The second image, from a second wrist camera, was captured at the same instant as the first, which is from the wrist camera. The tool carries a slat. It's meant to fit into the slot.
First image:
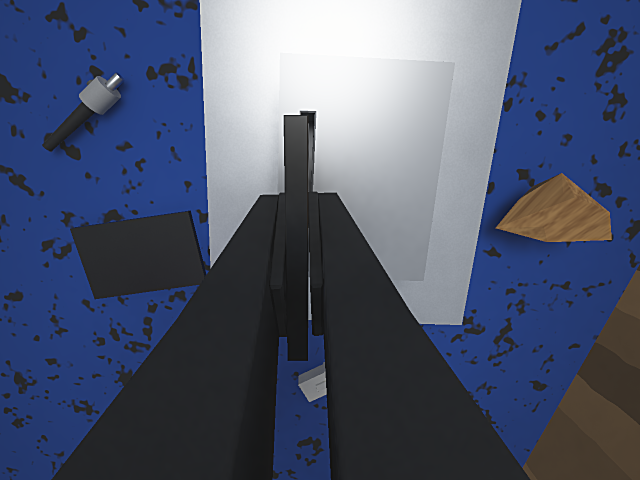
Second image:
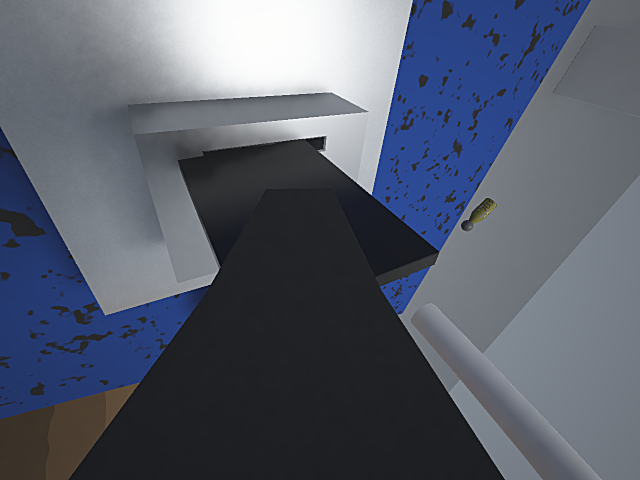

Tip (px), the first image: (304, 198)
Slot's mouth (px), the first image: (305, 176)
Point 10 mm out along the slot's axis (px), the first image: (305, 177)
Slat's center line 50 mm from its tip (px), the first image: (300, 228)
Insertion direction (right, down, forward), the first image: [-0.01, -0.25, 0.97]
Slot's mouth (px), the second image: (269, 151)
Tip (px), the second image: (245, 153)
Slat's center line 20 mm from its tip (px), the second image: (267, 180)
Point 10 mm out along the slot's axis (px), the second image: (280, 163)
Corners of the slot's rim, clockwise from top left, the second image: (203, 152), (325, 137), (324, 149), (205, 167)
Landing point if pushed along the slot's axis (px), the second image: (245, 153)
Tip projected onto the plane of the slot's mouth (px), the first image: (304, 198)
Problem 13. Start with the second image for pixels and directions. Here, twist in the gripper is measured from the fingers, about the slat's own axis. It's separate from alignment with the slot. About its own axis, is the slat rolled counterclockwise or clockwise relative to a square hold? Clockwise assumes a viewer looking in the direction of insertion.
Clockwise
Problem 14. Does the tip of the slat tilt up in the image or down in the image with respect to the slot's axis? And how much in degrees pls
0°
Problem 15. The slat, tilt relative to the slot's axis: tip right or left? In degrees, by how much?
0°
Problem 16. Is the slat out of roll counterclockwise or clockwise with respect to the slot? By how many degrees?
Counterclockwise, 2°
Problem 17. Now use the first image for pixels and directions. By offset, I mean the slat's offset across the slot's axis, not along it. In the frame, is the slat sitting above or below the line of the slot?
Below
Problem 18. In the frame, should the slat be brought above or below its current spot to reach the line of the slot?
Above
